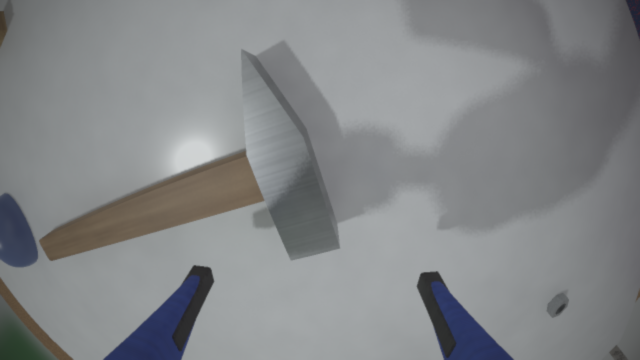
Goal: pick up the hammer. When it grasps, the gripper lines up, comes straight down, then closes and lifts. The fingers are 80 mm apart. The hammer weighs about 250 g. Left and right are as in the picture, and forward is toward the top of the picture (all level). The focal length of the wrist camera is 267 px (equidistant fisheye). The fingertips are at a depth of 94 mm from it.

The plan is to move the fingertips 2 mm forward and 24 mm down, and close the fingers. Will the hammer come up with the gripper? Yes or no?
No

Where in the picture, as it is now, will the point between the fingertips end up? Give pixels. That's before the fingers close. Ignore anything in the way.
(315, 243)

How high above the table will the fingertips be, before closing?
9 mm

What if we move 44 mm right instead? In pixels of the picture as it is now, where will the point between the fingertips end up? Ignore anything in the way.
(428, 276)

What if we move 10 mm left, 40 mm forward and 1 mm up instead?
(281, 183)

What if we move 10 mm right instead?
(341, 281)

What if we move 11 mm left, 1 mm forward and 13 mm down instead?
(289, 258)

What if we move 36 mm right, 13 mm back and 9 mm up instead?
(407, 316)

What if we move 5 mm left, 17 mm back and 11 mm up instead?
(302, 333)

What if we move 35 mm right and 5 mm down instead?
(402, 270)
